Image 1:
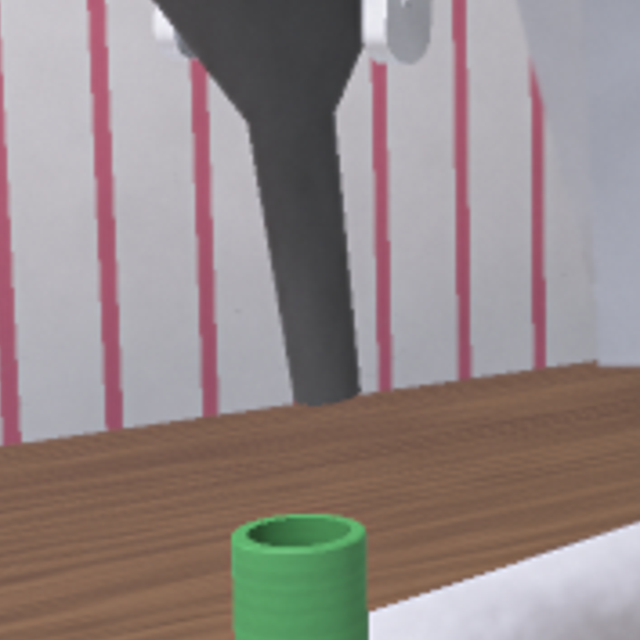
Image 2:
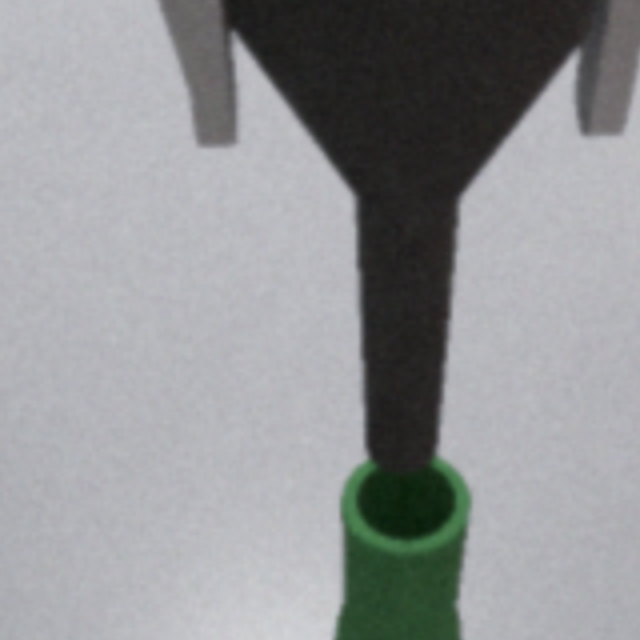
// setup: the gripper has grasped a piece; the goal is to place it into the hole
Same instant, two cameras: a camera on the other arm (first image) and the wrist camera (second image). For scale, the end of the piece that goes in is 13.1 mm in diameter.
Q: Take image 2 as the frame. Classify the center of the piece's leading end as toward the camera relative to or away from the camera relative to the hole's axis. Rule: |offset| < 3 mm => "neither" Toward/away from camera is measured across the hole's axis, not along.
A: Toward
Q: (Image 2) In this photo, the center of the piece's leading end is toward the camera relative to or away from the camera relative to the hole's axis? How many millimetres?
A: Toward, 5 mm
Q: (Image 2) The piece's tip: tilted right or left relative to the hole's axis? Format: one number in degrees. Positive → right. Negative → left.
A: 1
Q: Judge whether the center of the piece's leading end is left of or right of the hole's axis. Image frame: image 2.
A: Left
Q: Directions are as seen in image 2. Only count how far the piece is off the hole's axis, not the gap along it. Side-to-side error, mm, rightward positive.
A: -1 mm
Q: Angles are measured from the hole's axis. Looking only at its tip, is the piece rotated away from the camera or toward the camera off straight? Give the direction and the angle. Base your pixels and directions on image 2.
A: Toward the camera, 8°
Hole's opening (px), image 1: x=298, y=531
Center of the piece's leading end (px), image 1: x=327, y=394
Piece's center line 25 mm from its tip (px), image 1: x=307, y=240
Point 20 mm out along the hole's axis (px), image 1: x=295, y=406
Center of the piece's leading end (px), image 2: x=401, y=447
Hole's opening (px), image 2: x=406, y=499
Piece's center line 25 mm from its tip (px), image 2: x=405, y=311
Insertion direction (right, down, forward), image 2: [0.02, 0.81, 0.58]
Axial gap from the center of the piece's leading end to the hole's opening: 21 mm
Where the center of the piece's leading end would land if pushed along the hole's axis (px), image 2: x=397, y=527
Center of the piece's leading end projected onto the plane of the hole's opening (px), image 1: x=330, y=525
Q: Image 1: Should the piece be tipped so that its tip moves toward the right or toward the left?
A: Its tip should move toward the left.
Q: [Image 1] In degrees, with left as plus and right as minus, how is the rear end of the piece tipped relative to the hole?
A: +6°
